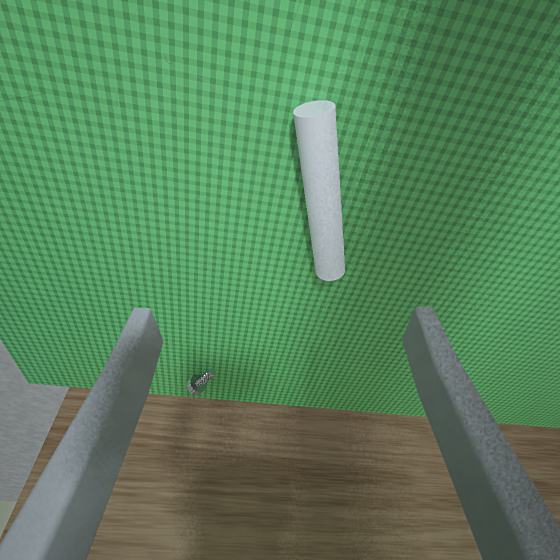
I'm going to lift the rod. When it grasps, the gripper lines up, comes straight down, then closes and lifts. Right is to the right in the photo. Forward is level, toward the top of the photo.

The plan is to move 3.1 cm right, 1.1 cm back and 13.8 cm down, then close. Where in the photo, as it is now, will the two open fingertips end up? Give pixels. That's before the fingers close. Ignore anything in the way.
(256, 174) and (397, 173)

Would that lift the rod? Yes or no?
No
